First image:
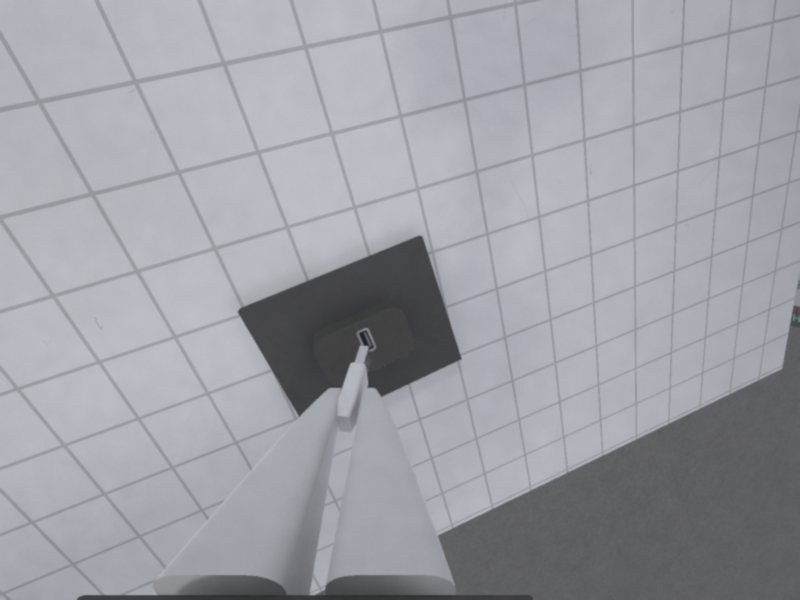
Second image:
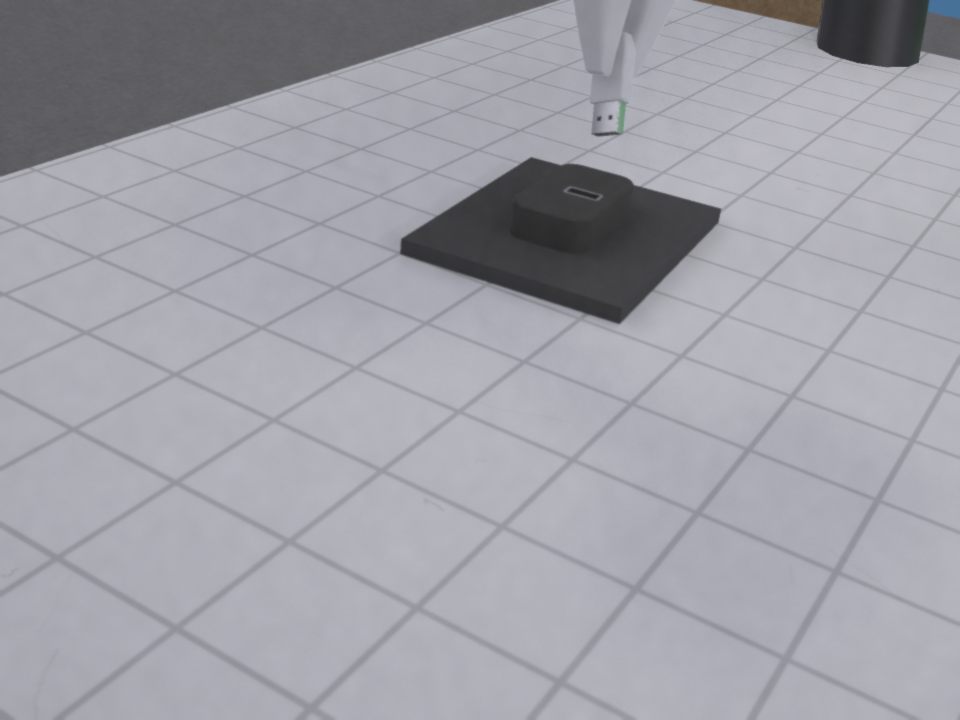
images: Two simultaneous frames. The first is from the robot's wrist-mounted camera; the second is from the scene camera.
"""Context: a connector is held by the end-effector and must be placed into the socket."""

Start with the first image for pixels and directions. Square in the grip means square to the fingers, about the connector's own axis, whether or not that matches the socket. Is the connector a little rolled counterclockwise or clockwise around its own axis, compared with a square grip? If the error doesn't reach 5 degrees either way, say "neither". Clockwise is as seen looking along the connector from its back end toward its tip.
neither

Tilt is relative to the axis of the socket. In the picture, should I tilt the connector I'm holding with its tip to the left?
Yes

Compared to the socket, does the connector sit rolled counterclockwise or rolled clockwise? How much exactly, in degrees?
17.7 degrees clockwise

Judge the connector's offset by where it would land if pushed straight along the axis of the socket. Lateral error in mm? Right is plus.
-3.0 mm

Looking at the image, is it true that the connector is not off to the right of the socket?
Yes

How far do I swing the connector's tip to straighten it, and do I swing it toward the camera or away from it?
16.7°, away from the camera

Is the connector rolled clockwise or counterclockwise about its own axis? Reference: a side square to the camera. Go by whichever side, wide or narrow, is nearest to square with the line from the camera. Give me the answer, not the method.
Counterclockwise

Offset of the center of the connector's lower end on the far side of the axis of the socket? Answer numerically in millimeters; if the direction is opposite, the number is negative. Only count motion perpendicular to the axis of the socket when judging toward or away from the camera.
-4.8

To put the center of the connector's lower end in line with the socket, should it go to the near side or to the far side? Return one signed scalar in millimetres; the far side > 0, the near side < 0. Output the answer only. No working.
+4.8

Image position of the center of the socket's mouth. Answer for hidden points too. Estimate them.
[366, 340]

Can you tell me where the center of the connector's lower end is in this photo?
[365, 353]

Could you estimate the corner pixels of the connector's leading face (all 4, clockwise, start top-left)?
[359, 345], [368, 346], [370, 362], [362, 361]

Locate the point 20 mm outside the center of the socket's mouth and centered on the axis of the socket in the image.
[372, 355]

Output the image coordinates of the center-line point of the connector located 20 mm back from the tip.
[355, 387]

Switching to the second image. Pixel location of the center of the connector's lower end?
[606, 134]

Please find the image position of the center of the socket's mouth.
[583, 193]

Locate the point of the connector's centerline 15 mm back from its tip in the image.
[610, 95]

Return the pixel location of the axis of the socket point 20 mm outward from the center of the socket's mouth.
[590, 144]

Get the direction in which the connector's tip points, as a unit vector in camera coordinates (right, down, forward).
[-0.10, 0.99, -0.03]

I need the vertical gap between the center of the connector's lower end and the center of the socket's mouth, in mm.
24.5

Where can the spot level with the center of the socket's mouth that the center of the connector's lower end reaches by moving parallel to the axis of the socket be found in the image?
[597, 194]

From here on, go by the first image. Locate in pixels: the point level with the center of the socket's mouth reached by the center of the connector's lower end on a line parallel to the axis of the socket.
[358, 335]
